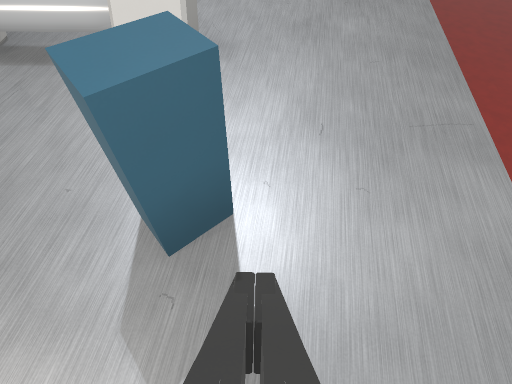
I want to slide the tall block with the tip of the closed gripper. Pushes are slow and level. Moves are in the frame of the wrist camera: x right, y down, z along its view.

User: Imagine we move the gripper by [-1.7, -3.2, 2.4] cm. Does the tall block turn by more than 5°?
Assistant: Yes

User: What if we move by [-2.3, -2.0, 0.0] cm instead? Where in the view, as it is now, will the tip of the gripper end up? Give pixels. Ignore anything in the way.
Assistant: [193, 238]
